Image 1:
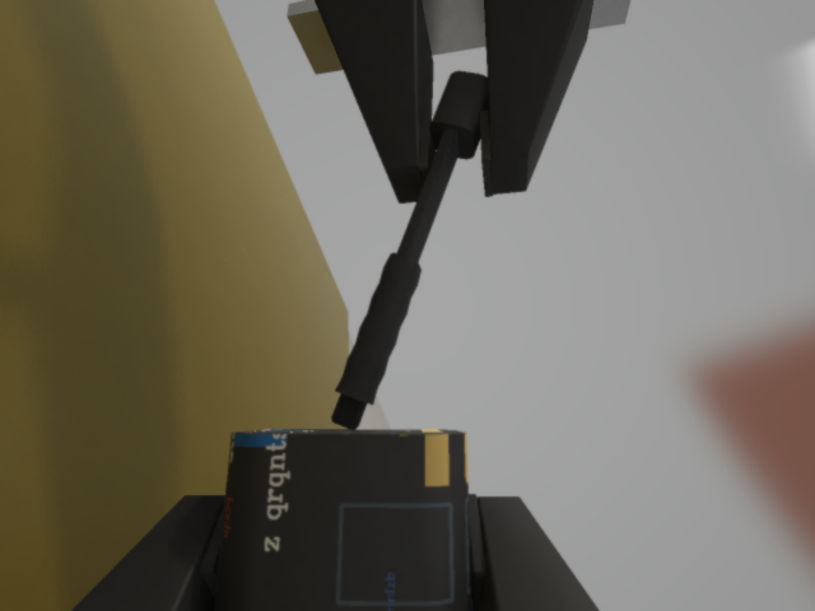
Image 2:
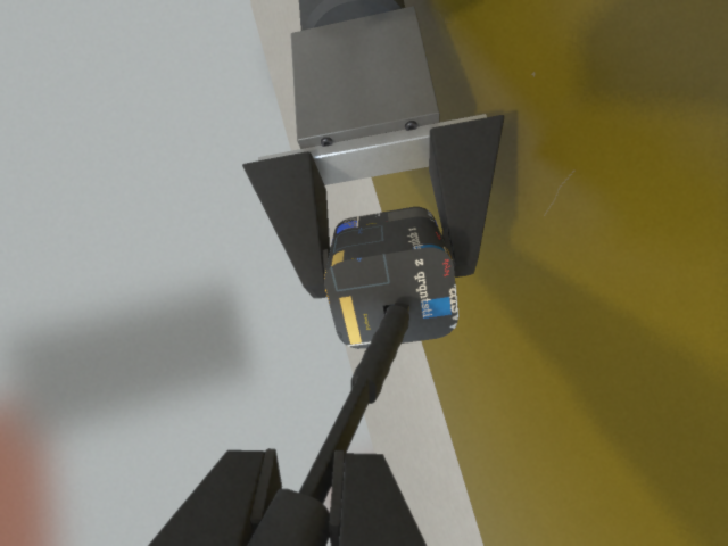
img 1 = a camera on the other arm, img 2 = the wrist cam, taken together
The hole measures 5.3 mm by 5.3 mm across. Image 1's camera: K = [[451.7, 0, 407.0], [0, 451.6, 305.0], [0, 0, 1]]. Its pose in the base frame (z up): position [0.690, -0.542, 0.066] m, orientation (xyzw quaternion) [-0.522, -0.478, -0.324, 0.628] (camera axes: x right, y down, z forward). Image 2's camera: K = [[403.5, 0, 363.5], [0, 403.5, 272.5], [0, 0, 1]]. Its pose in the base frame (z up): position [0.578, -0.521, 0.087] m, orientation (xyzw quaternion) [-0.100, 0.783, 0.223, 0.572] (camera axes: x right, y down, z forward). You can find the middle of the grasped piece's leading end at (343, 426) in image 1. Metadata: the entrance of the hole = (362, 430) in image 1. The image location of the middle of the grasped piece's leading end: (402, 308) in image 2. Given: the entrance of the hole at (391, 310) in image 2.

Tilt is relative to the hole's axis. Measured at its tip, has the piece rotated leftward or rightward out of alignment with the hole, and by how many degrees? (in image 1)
Leftward, 20°
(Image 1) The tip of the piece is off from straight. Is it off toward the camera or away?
away
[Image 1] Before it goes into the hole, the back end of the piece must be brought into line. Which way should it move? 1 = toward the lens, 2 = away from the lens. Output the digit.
2
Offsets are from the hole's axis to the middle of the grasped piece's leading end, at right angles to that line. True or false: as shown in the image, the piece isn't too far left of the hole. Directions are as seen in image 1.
False
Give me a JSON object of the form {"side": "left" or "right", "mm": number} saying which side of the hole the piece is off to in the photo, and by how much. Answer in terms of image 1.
{"side": "left", "mm": 4.0}
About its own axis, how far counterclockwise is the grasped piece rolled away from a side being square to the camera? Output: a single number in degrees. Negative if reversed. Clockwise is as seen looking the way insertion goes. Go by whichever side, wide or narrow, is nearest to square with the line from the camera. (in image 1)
-18
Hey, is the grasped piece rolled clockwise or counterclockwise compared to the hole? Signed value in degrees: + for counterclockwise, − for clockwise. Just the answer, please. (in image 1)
-10
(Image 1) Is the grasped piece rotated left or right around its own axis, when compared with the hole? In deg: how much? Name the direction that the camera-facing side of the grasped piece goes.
10° left
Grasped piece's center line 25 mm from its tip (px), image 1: (386, 315)
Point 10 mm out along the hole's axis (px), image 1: (364, 382)
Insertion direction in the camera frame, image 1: [0.00, 0.97, -0.25]
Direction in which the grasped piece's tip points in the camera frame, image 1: [-0.34, 0.91, -0.22]
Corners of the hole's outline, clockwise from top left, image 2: (382, 305), (398, 303), (400, 316), (385, 318)
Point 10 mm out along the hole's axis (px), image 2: (393, 328)
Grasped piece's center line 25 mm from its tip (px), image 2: (379, 357)
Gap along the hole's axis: 0.9 mm
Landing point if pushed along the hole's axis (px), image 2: (402, 306)
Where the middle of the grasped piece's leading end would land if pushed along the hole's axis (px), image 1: (343, 430)
